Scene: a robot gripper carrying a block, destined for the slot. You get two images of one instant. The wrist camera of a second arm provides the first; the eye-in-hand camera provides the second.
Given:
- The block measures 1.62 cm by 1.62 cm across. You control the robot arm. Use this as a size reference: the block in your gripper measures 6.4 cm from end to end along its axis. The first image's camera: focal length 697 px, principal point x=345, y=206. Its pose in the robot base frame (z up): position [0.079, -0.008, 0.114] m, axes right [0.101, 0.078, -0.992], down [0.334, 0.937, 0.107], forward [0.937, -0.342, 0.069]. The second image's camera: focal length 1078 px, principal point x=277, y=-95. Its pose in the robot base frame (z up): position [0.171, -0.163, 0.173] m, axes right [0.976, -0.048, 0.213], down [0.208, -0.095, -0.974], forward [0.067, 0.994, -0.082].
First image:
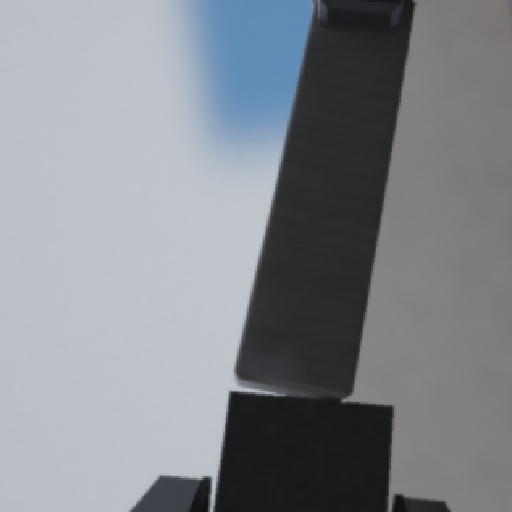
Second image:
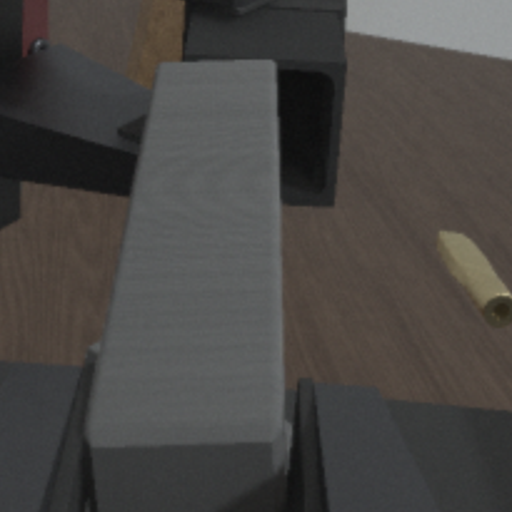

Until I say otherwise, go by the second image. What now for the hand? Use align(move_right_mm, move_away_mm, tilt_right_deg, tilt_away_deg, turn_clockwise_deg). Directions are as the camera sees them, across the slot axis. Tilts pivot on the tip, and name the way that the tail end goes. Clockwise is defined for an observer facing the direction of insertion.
align(6.0, 3.5, 0, -5, 6)
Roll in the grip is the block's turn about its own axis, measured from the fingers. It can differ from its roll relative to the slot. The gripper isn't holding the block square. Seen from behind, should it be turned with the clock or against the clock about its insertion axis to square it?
It should be turned with the clock.
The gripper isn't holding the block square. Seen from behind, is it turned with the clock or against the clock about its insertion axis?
It's turned against the clock.
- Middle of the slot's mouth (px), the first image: x=311, y=402
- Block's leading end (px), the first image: x=288, y=392
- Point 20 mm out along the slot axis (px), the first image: x=324, y=272
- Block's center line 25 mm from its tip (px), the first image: x=320, y=227
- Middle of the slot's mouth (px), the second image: x=261, y=132
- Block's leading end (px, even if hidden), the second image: x=218, y=110
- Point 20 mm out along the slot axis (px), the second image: x=260, y=207
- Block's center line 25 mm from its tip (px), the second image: x=210, y=220
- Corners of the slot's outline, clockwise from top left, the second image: x=194, y=64, x=336, y=72, x=325, y=198, x=187, y=191
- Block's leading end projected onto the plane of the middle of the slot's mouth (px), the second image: x=219, y=107
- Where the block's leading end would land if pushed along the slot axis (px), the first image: x=287, y=398
